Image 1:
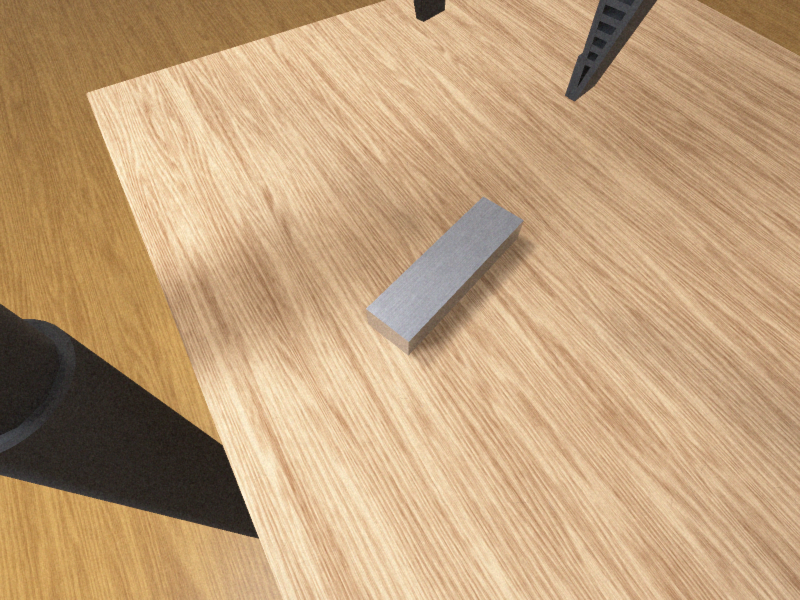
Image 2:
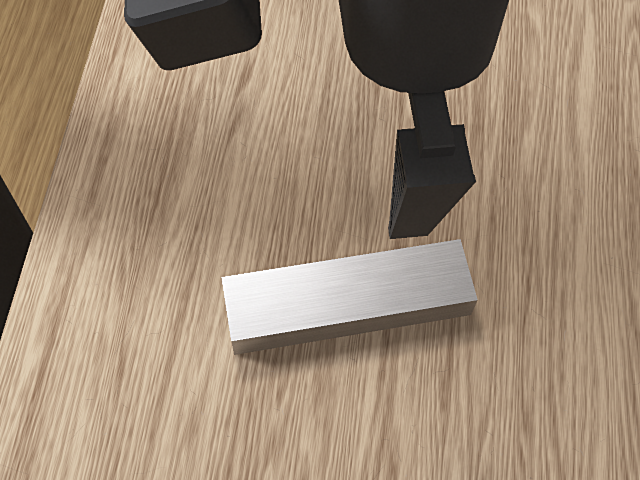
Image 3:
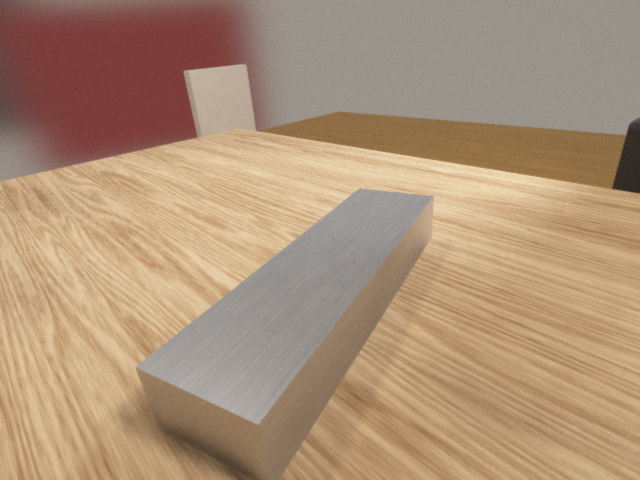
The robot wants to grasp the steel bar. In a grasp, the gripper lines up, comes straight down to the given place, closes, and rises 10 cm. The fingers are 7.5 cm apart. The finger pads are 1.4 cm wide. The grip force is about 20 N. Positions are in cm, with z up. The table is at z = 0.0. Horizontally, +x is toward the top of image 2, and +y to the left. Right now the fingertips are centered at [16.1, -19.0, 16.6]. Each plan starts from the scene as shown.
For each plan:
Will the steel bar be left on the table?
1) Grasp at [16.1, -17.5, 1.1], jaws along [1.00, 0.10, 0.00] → No
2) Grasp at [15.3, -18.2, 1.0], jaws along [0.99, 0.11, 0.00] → No
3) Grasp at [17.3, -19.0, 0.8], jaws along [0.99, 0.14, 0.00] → No
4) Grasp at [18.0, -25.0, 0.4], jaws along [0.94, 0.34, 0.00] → Yes
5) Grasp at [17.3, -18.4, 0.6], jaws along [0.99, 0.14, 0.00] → No
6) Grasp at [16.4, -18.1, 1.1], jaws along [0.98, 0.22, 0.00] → No
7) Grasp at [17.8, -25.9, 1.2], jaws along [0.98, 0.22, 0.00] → Yes
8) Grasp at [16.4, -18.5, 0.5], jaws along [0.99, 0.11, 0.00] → No
